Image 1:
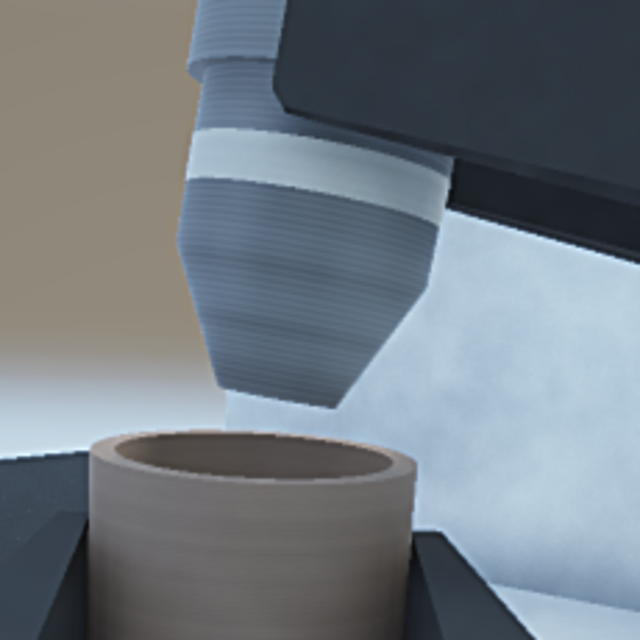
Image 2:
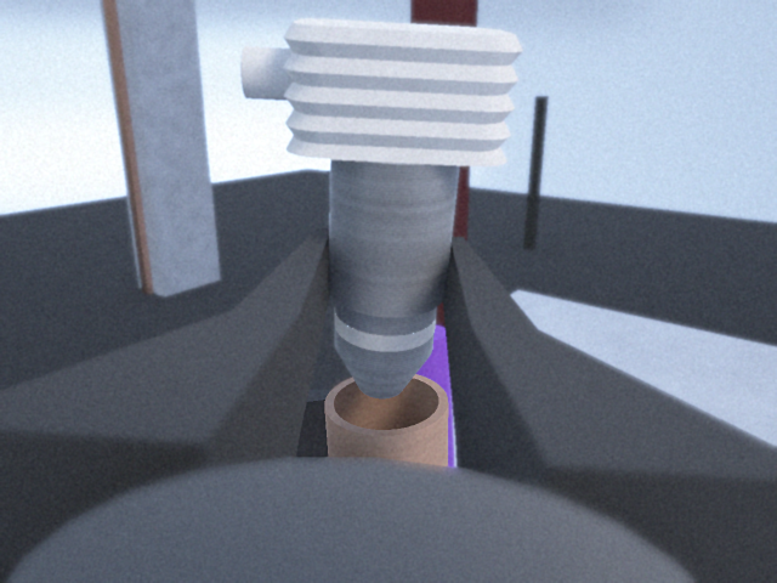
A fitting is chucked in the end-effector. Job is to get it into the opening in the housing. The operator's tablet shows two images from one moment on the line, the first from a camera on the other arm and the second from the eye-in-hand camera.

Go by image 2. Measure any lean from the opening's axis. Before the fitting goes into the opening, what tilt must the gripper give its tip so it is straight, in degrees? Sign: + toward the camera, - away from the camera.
+8°
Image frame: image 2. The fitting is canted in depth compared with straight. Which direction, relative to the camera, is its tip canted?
Away from the camera
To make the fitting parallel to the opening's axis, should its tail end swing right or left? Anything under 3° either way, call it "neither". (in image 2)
left
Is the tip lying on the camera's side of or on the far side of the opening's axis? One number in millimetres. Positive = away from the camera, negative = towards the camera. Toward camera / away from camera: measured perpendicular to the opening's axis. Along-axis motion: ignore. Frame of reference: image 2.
-1.8
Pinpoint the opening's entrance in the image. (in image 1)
x=254, y=453
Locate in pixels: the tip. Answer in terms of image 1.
x=276, y=397
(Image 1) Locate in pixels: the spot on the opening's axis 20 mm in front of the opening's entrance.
x=266, y=221
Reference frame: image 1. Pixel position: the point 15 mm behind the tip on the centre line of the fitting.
x=309, y=222
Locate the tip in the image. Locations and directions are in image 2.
x=381, y=384
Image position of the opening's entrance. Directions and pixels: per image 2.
x=386, y=400
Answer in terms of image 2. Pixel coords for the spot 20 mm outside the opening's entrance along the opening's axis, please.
x=383, y=322
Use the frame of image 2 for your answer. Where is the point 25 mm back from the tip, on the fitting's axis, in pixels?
x=386, y=289
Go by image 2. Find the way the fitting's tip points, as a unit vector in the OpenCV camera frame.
[-0.05, 0.89, 0.45]
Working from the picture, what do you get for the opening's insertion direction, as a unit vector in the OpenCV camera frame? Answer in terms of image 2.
[0.03, 0.94, 0.33]
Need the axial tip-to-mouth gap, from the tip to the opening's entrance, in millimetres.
5.2
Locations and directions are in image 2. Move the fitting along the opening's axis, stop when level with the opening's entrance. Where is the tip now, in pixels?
x=381, y=404
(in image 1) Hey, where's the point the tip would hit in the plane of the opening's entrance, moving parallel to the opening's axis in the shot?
x=273, y=456
